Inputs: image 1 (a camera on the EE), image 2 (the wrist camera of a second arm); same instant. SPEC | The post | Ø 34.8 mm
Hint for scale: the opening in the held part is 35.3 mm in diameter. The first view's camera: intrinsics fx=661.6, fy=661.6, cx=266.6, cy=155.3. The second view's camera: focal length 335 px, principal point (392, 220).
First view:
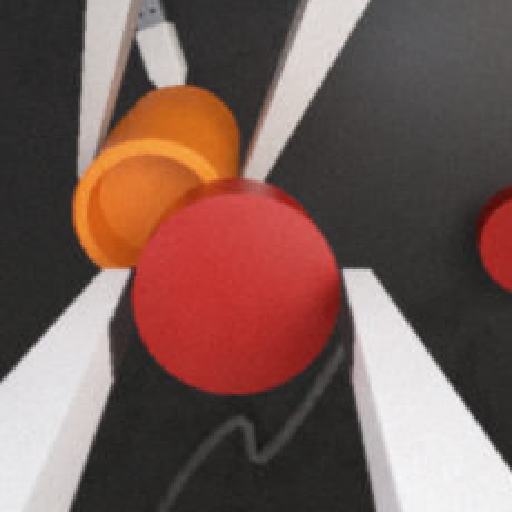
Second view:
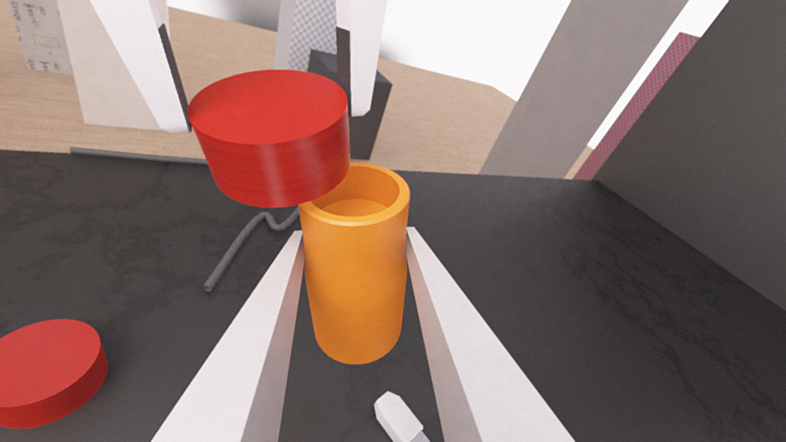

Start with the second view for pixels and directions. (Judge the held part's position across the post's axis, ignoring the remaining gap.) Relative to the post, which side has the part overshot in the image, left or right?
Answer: Left
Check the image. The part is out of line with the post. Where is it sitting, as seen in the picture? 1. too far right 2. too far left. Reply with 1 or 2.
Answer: 2
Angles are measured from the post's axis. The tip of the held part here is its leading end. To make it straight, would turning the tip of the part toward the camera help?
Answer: Yes
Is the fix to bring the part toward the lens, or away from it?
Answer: Toward the lens, 4.5 mm.
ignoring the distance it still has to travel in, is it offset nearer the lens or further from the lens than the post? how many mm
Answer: further from the lens, 4.5 mm
